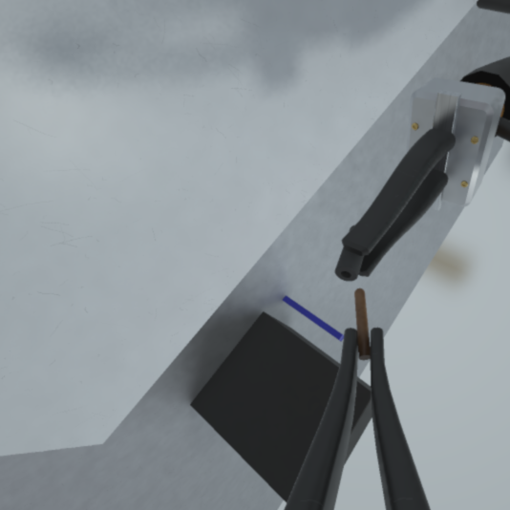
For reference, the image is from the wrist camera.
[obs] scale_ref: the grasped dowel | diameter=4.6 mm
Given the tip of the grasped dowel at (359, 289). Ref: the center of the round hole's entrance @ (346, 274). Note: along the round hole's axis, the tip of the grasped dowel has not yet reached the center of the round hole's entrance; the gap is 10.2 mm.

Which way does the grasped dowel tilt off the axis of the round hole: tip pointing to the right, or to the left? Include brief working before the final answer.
Tip at (359, 289)
20 mm back along its center line: (362, 333)
If it were straight, that would be at (347, 331)
The difference has a component of 15.2 px to the right
At about 2.61 px/mm, that's 15.2 / 2.61 = 5.8 mm
Its tail end leans asin(5.8 / 20) = 17° that way, so its tip points to the left
Answer: Left
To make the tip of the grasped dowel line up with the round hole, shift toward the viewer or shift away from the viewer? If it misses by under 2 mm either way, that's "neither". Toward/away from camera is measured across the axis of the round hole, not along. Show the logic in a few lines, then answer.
Tip at (359, 289), round hole at (346, 274)
Gap along the axis ≈ 10.2 mm
Pushed straight in, it lands at (364, 270)
Its miss has a component of 9.1 px toward the viewer
Scale that way ≈ 1.31 px/mm
Offset = 9.1 / 1.31 = 6.9 mm
Answer: Away
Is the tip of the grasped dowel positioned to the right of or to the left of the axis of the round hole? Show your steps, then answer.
Tip at (359, 289), round hole at (346, 274)
Gap along the axis ≈ 10.2 mm
Pushed straight in, it lands at (364, 270)
Its miss has a component of 16.5 px to the right
Scale that way ≈ 2.19 px/mm
Offset = 16.5 / 2.19 = 7.5 mm
Answer: Right
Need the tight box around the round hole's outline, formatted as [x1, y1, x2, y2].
[340, 271, 351, 277]
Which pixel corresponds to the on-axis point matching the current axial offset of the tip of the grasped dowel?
(340, 292)
